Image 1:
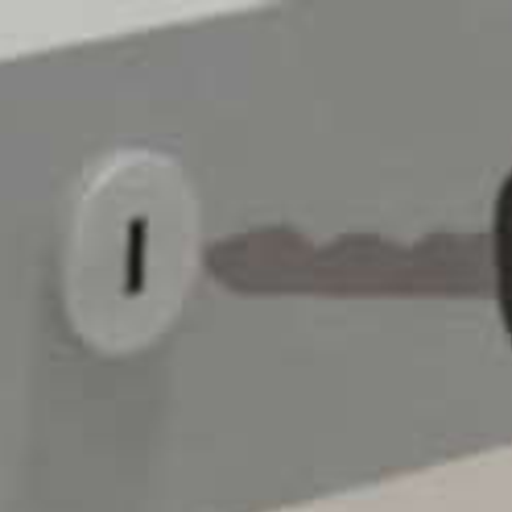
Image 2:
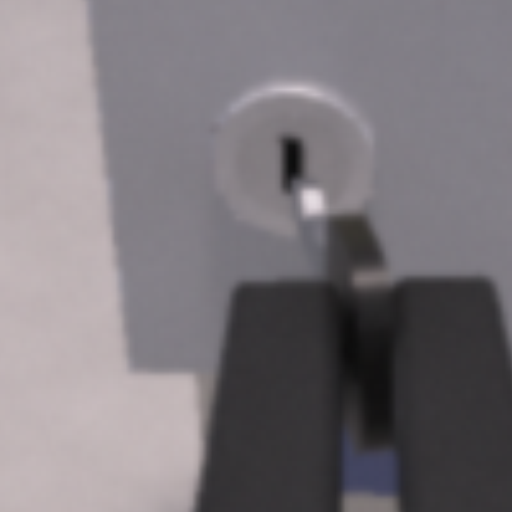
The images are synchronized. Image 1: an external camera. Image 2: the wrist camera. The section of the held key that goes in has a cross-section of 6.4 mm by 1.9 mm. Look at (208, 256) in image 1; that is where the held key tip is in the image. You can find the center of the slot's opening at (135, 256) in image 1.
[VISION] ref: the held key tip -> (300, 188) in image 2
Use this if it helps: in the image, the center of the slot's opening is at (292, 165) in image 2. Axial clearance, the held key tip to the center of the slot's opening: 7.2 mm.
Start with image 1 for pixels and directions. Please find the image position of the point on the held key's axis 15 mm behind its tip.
(360, 257)
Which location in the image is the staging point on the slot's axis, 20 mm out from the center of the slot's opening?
(305, 303)
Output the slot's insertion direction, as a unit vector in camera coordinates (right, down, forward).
[-0.70, -0.29, 0.66]
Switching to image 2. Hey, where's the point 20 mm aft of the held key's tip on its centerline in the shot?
(328, 257)
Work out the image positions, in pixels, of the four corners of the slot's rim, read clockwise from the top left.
(279, 136), (302, 136), (305, 194), (283, 194)
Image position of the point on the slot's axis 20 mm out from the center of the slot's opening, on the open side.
(272, 261)
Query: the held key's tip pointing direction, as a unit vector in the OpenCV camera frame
[-0.23, -0.40, 0.88]
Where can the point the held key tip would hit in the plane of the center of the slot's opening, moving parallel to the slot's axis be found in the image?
(306, 156)
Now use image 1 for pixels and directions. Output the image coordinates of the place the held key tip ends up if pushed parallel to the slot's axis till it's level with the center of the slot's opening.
(147, 240)
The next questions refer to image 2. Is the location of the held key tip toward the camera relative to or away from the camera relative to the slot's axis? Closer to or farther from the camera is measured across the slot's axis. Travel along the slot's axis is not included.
Toward
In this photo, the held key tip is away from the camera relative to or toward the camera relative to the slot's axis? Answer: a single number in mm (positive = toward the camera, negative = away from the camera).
1.5
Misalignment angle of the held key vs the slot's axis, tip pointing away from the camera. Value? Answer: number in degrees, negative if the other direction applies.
12
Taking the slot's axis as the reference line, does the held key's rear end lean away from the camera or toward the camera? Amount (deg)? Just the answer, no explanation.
12 deg toward
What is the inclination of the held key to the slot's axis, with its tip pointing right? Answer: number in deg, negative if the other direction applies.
-11
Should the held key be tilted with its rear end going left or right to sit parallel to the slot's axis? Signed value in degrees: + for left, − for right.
11
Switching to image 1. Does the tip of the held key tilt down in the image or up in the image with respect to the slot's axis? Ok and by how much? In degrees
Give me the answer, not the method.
13 deg down
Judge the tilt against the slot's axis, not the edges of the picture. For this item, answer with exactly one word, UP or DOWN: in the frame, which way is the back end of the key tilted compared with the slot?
UP
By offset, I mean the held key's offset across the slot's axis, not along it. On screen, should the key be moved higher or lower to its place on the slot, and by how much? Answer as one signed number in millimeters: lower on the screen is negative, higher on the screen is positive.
-1.6 mm
